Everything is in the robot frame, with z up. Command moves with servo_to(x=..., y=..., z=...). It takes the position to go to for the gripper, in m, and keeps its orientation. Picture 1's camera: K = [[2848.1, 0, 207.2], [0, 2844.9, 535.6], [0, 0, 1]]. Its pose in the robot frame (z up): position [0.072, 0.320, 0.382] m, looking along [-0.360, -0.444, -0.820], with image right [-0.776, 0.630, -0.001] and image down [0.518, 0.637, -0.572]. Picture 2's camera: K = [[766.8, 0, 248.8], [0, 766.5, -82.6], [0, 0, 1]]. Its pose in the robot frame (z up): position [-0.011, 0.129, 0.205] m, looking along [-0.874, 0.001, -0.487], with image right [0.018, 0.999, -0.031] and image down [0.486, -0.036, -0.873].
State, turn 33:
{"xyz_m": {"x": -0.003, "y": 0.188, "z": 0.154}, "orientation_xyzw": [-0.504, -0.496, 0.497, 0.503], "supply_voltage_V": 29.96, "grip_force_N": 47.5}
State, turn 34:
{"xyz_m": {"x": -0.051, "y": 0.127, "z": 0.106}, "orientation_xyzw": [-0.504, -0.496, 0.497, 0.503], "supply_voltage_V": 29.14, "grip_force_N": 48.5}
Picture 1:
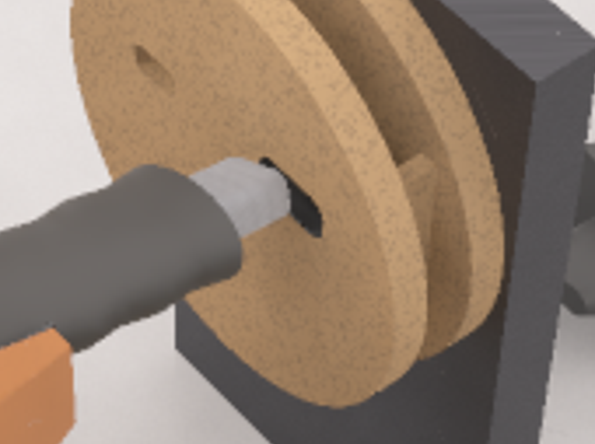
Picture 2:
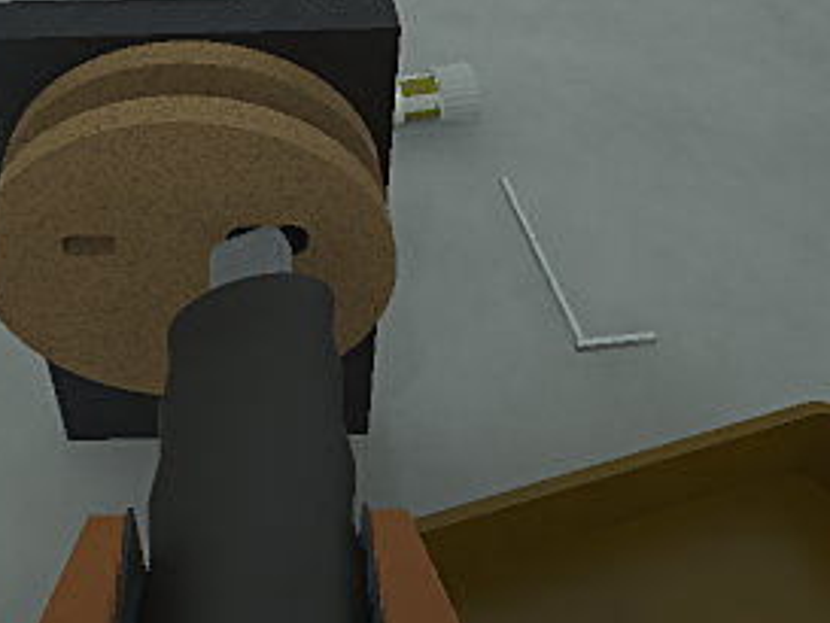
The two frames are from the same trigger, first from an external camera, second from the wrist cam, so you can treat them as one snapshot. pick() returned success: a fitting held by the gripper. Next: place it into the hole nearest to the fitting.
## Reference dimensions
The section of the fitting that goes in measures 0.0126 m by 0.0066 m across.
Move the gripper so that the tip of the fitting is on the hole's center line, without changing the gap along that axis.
servo_to(x=-0.051, y=0.130, z=0.104)
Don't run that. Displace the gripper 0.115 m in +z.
servo_to(x=-0.051, y=0.127, z=0.221)
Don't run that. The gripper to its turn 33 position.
servo_to(x=-0.003, y=0.188, z=0.154)
